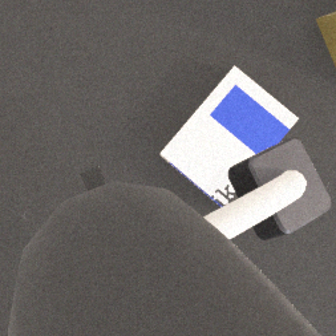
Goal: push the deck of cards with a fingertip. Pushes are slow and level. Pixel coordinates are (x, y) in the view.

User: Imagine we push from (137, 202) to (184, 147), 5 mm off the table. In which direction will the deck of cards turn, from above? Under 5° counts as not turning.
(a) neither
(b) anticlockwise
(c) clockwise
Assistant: c
